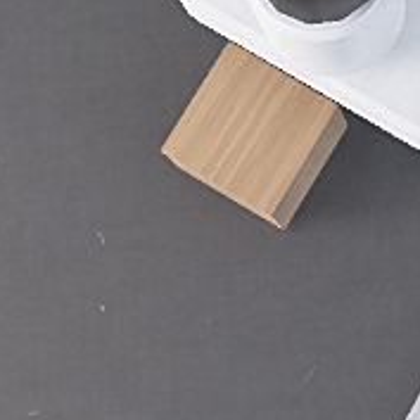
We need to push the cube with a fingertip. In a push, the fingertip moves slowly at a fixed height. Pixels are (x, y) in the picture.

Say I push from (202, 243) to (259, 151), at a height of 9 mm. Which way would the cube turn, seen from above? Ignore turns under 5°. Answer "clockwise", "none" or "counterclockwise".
none
